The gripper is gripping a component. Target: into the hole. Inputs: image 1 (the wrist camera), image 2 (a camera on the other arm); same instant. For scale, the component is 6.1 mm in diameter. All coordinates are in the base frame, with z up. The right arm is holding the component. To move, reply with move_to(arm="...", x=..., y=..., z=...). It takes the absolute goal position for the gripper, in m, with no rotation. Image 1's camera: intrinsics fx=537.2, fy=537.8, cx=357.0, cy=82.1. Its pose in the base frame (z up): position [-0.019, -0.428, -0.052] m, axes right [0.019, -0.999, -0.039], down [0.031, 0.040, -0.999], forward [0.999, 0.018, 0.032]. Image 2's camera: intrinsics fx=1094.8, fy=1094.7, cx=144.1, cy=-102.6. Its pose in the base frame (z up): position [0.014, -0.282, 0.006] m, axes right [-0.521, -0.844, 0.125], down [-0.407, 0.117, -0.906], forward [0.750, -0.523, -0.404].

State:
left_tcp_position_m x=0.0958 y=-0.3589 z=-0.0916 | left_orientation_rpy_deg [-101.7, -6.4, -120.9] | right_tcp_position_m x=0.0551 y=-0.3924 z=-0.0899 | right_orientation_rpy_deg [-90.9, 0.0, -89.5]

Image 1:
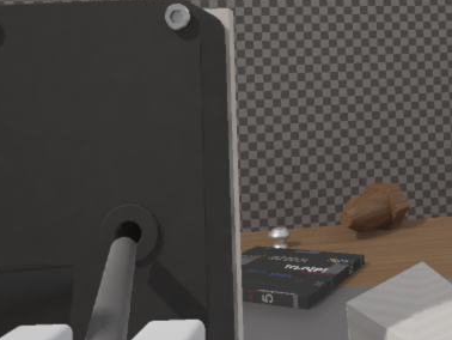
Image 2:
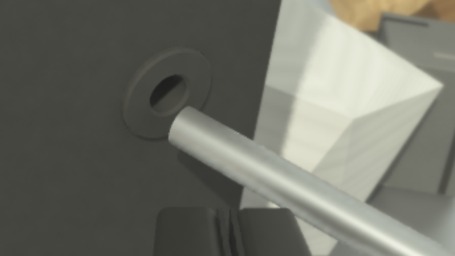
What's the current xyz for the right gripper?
x=0.0551 y=-0.3924 z=-0.0899
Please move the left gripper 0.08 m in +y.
move_to(arm="left", x=0.0958, y=-0.2789, z=-0.0916)
